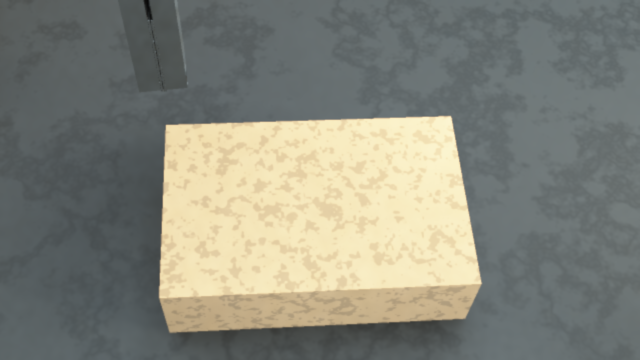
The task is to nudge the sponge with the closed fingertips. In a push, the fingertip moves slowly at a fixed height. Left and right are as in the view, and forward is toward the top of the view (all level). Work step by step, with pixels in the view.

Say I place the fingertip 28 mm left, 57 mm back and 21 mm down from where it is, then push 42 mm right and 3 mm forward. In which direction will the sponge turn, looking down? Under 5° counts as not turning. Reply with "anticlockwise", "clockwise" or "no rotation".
Center of mass: (314, 221)
Path: (71, 237) to (194, 232)
The line of the push goes through the center of mass.
That leaves almost no lever to turn it.
Answer: no rotation
